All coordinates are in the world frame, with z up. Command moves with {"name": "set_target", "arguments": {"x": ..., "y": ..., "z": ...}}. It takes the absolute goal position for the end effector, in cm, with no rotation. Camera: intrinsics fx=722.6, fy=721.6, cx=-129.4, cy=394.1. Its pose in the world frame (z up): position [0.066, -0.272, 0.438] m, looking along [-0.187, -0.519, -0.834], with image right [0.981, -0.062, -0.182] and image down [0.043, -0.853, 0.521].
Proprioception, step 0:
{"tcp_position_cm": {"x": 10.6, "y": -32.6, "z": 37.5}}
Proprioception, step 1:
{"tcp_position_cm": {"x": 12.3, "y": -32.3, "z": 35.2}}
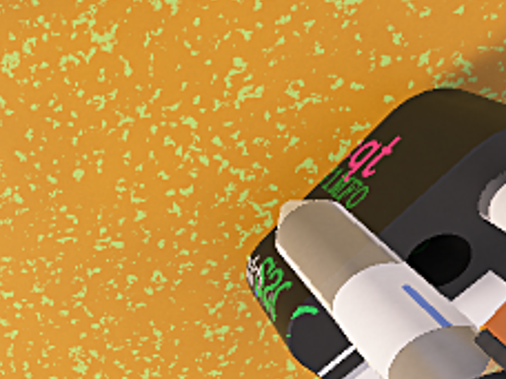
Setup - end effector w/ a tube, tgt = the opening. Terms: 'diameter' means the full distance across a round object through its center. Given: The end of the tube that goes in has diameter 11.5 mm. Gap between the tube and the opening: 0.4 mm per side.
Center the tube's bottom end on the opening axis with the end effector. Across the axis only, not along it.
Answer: {"name": "set_target", "arguments": {"x": 16.4, "y": -34.2, "z": 35.2}}
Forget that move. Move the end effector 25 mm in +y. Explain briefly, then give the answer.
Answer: Now at {"x": 12.3, "y": -32.3, "z": 35.2}
Move by {"x": 0.0, "y": 2.5, "z": 0.0}
x: 12.3 + 0.0 = 12.3
y: -32.3 + 2.5 = -29.8
z: 35.2 + 0.0 = 35.2
So: {"name": "set_target", "arguments": {"x": 12.3, "y": -29.8, "z": 35.2}}
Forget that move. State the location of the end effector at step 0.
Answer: {"x": 10.6, "y": -32.6, "z": 37.5}
